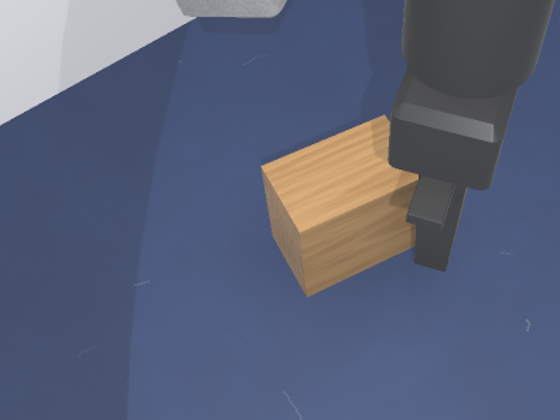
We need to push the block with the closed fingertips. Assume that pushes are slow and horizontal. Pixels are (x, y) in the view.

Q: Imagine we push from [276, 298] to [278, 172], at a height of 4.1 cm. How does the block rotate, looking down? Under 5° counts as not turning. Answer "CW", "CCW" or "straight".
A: CW
